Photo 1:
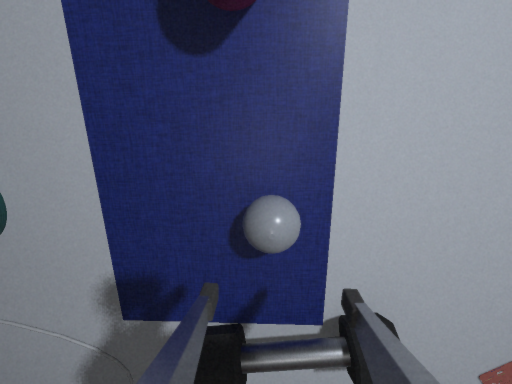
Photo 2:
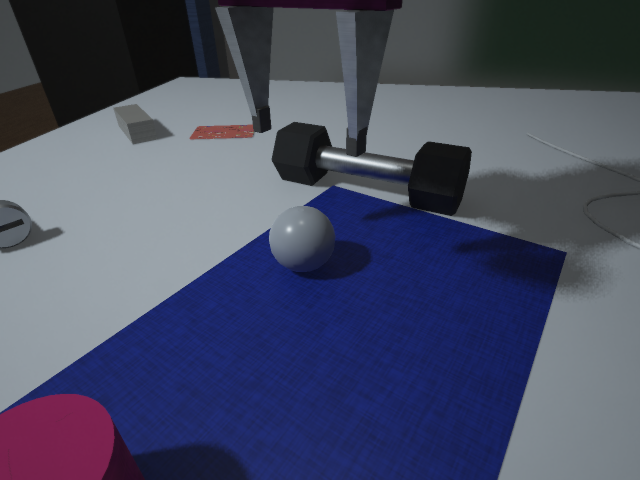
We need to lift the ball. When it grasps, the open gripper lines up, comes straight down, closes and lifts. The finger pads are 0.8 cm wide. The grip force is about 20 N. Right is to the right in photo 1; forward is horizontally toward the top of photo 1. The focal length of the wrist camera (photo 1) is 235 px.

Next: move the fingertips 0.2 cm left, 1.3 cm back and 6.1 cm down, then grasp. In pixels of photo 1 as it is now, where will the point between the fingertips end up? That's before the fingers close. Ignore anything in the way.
[271, 257]

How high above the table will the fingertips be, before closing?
3.1 cm

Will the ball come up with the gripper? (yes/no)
no

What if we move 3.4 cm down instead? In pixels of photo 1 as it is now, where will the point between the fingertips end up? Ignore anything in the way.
[276, 261]

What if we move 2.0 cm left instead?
[244, 292]

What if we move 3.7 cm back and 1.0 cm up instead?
[278, 361]
